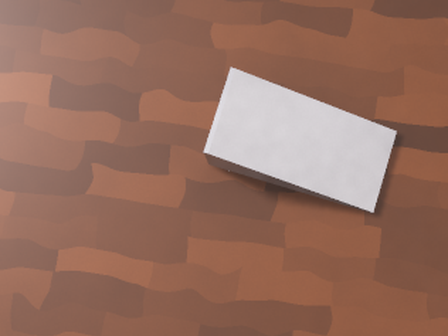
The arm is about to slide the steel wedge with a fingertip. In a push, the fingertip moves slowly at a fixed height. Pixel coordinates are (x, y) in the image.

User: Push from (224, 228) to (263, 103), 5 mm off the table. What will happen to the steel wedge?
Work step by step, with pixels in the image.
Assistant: In the image, it goes mostly up.
The center of mass is at (280, 137).
The push's line passes left of the center of mass.
Pushing up, left of the center of mass, turns it clockwise.
Answer: It slides, and turns clockwise by about 45° (seen from above).
